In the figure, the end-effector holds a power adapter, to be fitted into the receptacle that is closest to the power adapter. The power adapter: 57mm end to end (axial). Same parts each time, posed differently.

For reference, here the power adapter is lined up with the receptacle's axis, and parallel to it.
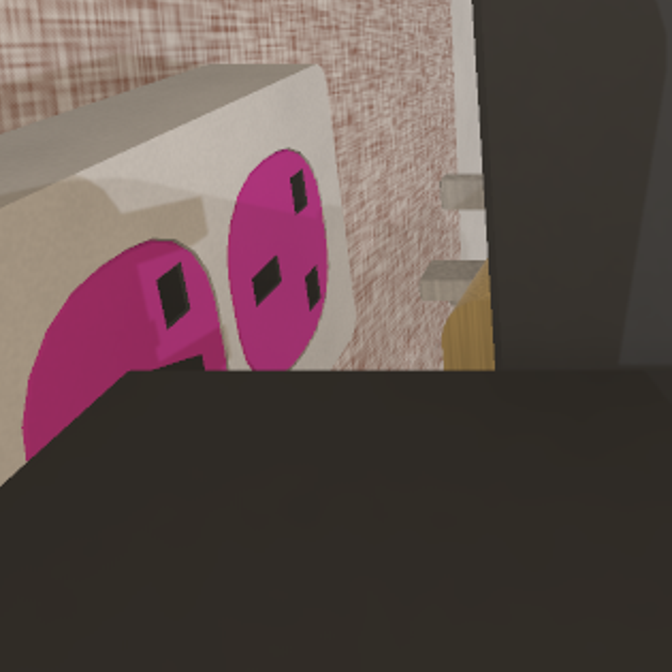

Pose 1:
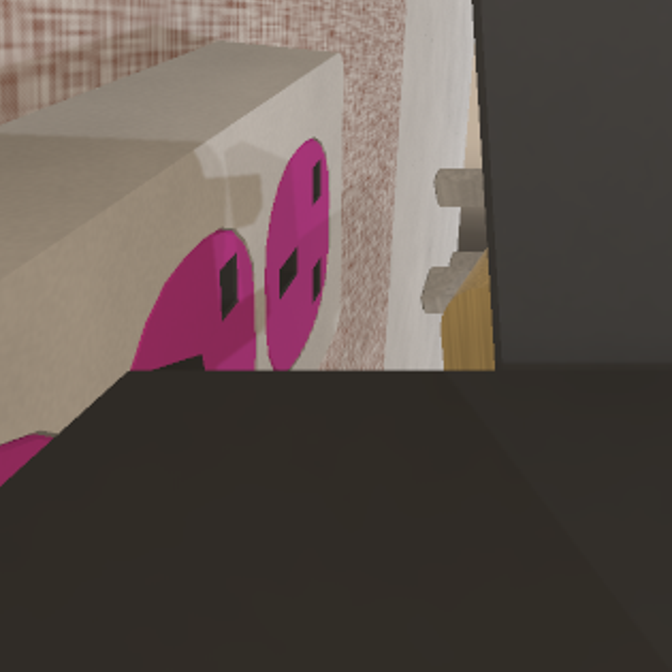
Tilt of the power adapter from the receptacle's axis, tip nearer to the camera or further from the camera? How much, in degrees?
Further, 9°

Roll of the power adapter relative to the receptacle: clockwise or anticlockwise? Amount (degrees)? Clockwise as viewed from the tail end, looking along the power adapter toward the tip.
Anticlockwise, 17°

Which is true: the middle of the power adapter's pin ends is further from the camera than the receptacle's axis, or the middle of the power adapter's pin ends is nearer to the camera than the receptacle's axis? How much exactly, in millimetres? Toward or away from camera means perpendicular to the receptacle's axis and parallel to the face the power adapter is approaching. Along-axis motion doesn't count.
0 mm

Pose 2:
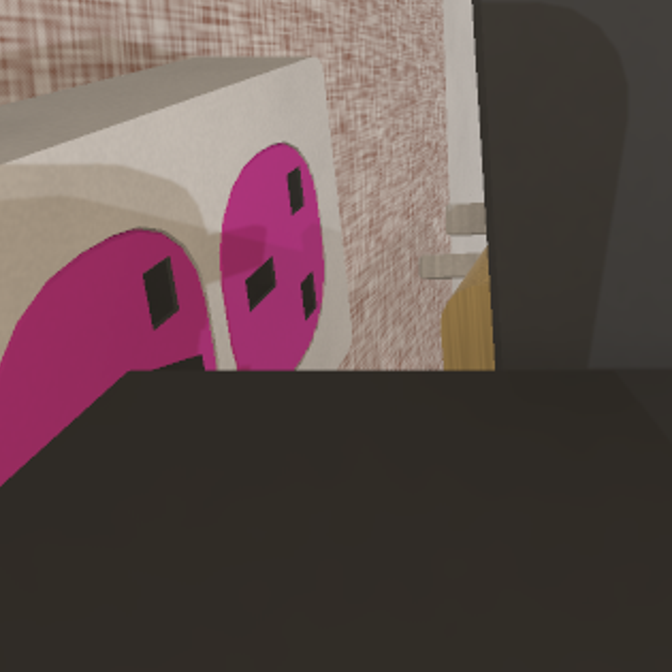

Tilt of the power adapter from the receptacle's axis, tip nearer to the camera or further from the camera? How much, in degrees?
Further, 1°

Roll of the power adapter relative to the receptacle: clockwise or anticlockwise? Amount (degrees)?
Clockwise, 28°

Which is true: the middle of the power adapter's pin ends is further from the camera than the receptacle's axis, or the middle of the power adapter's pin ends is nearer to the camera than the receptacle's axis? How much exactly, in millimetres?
Further, 10 mm

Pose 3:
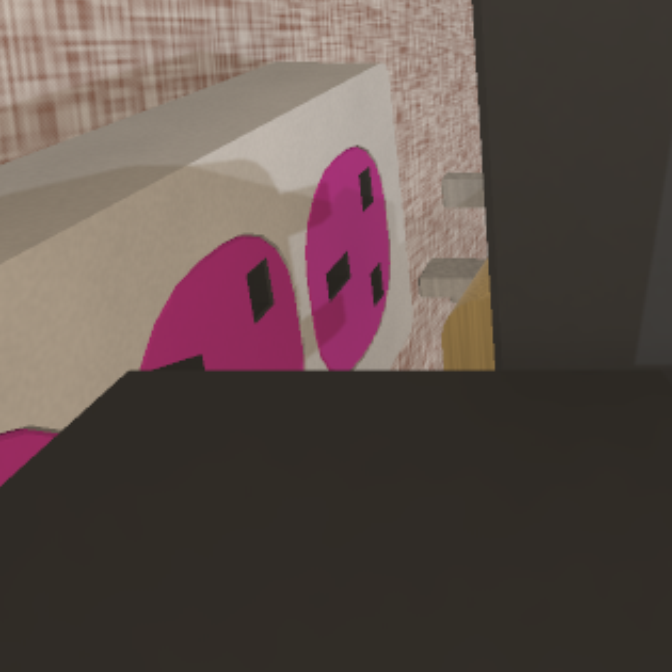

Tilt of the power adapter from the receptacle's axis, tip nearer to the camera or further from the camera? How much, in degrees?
0°

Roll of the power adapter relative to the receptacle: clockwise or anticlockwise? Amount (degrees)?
0°

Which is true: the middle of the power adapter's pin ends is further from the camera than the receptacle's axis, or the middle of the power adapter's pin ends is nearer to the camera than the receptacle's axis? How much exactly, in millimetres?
0 mm

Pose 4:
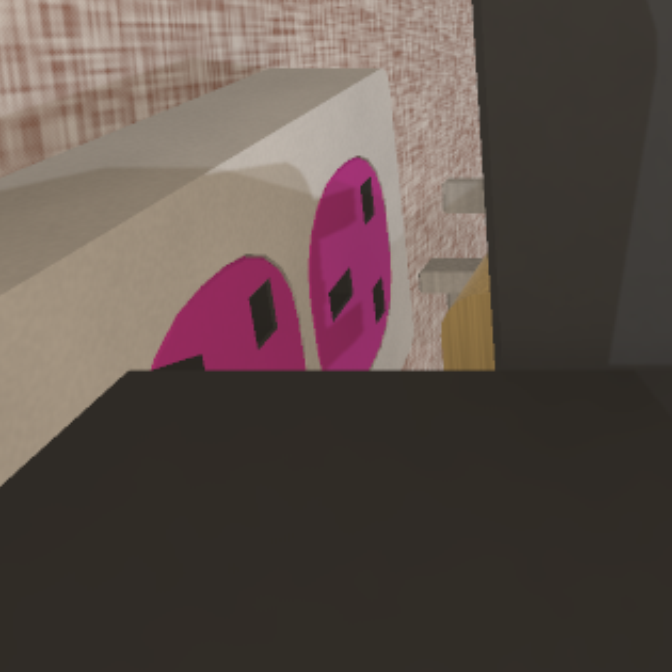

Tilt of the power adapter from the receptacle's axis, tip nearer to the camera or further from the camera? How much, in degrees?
0°

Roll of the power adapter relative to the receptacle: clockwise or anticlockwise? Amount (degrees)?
Clockwise, 7°

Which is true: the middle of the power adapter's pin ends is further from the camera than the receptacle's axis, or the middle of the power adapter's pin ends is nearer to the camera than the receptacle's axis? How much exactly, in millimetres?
Further, 5 mm

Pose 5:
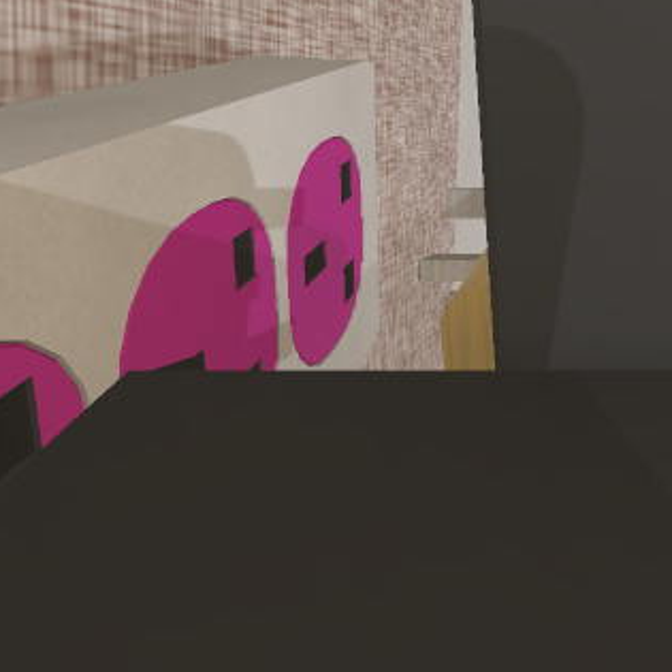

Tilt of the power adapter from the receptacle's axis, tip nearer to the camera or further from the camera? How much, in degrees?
Further, 2°

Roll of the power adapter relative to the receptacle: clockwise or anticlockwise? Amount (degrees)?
Clockwise, 14°

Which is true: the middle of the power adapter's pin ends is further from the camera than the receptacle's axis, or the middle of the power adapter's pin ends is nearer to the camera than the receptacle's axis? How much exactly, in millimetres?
Nearer, 1 mm

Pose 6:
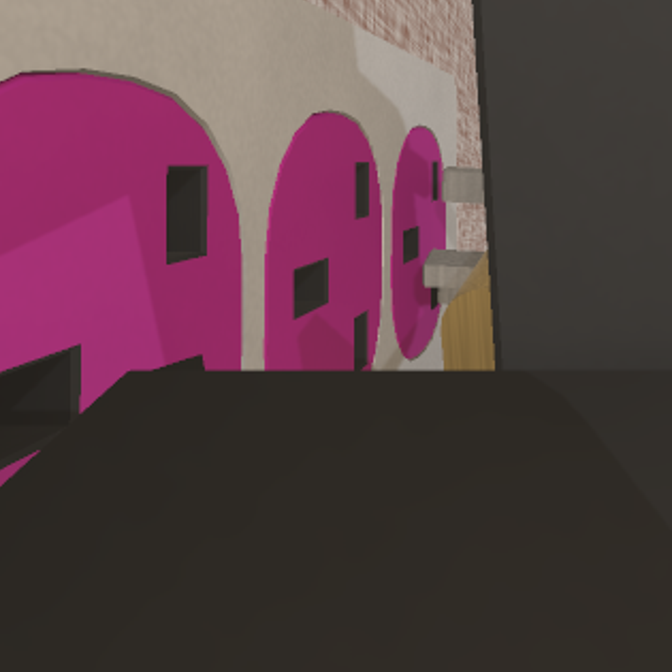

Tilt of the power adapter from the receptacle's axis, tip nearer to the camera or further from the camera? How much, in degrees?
Nearer, 6°

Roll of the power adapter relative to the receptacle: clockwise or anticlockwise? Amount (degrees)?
Anticlockwise, 13°

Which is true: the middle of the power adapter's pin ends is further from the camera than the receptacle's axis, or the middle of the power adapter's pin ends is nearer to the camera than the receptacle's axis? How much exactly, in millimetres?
0 mm

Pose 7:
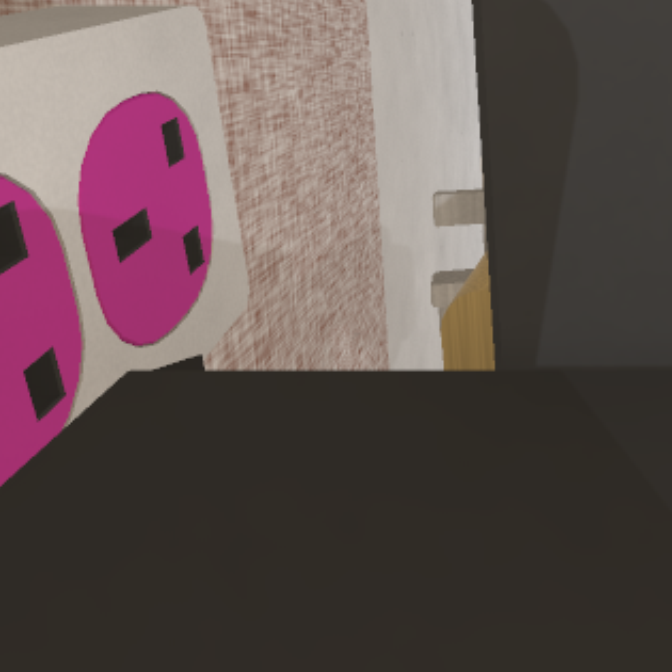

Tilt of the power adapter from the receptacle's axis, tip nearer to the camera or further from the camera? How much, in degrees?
Nearer, 6°

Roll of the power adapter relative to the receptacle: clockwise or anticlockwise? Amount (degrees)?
Clockwise, 11°

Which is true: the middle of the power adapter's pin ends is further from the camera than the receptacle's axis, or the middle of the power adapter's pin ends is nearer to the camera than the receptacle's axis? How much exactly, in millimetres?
Further, 4 mm
